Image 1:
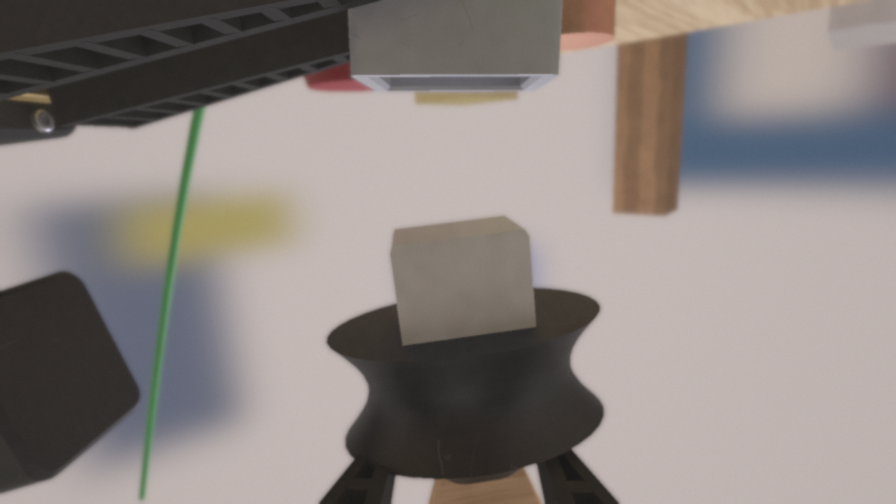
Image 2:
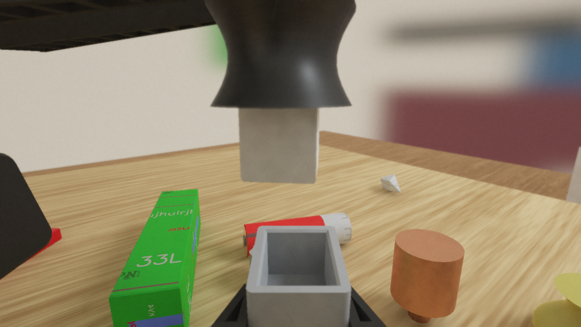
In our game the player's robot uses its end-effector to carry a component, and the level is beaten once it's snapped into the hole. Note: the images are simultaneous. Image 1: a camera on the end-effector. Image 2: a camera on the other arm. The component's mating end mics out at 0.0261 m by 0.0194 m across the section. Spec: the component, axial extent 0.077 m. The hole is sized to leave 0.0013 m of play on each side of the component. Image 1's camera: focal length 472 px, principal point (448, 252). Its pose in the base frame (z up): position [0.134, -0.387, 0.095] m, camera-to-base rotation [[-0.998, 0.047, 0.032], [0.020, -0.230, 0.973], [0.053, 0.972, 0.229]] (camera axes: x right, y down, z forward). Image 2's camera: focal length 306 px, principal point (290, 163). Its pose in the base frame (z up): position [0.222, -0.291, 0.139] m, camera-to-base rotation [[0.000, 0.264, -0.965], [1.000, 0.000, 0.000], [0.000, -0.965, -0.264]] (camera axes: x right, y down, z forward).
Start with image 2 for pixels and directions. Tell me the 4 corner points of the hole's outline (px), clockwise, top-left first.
(267, 230), (326, 230), (337, 283), (259, 283)
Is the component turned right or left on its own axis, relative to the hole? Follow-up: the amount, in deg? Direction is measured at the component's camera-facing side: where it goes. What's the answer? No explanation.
left, 6°
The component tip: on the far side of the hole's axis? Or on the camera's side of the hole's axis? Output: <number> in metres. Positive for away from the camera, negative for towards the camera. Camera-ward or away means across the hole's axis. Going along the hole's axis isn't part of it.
-0.0001
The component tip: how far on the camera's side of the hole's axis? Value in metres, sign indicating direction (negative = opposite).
0.0001
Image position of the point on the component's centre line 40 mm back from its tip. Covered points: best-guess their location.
(283, 27)
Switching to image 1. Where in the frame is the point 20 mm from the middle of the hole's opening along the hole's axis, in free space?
(454, 186)
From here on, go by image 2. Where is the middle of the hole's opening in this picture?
(297, 253)
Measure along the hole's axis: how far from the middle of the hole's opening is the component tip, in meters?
0.0283 m
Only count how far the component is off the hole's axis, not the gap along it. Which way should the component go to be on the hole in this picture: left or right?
right
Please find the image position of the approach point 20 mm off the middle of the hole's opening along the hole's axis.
(297, 197)
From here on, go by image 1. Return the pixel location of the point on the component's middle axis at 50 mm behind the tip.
(477, 444)
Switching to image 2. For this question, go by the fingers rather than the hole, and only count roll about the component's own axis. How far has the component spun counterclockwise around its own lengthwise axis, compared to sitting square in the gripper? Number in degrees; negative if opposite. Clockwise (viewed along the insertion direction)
-6
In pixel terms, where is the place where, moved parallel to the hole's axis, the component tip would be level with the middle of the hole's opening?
(285, 253)
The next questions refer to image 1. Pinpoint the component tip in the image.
(454, 229)
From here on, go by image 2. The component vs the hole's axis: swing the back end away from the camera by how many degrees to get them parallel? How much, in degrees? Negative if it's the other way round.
-6
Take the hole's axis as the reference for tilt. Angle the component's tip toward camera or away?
away
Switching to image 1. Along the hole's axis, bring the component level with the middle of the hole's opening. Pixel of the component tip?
(454, 82)
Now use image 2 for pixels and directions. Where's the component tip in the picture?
(284, 171)
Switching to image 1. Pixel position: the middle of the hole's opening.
(454, 84)
